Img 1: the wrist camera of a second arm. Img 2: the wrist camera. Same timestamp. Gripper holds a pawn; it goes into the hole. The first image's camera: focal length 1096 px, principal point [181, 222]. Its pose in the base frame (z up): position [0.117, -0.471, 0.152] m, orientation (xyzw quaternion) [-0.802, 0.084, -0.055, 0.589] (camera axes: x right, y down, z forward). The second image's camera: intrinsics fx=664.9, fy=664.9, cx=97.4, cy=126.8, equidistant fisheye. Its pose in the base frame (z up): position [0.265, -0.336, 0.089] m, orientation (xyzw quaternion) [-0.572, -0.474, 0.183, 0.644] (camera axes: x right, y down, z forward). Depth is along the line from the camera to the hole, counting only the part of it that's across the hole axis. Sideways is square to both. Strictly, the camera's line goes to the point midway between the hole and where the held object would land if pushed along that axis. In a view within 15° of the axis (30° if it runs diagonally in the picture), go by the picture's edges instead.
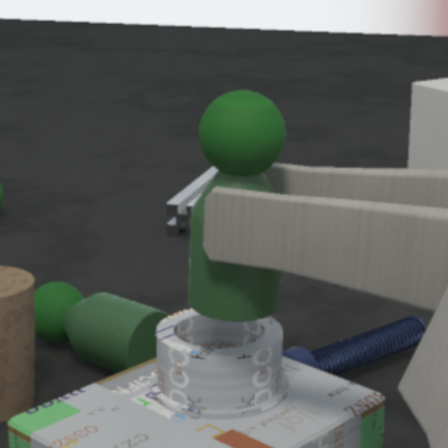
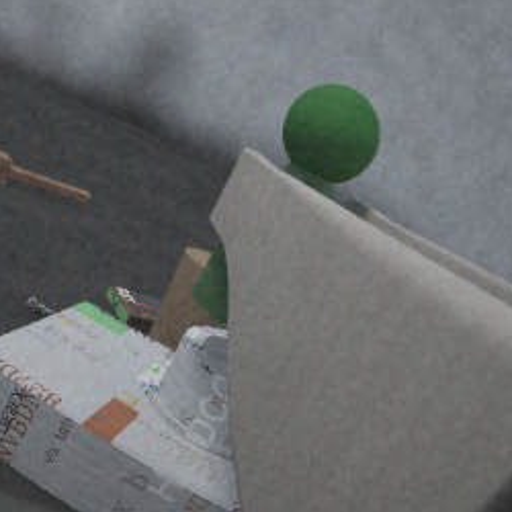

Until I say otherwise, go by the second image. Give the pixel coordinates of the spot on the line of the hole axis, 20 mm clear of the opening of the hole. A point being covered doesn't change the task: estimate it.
[287, 289]
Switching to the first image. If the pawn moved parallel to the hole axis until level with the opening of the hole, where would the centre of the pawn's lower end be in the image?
[233, 349]
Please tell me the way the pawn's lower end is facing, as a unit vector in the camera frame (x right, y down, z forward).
[-0.03, 0.95, 0.31]
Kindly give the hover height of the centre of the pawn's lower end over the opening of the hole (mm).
12 mm
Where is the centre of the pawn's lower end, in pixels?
[233, 304]
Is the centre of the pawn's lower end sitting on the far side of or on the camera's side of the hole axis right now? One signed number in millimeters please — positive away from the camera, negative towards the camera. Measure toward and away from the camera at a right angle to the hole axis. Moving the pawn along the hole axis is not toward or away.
-13
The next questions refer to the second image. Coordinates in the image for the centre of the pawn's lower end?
[238, 315]
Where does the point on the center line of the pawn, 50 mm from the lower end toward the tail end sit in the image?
[344, 106]
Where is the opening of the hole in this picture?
[248, 362]
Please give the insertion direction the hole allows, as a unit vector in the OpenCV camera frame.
[-0.40, 0.91, 0.10]
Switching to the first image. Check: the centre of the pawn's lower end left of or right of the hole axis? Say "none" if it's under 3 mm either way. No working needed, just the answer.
Right
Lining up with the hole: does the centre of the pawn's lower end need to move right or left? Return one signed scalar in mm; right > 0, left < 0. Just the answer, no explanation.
-4
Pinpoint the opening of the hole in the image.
[219, 329]
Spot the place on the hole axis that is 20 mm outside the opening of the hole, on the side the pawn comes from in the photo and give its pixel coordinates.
[219, 258]
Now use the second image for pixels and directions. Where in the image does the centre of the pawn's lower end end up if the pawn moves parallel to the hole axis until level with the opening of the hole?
[213, 361]
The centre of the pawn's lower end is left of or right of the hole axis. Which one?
Left
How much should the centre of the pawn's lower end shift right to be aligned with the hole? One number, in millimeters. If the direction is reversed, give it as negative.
7
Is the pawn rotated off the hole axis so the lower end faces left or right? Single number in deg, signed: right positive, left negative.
-1
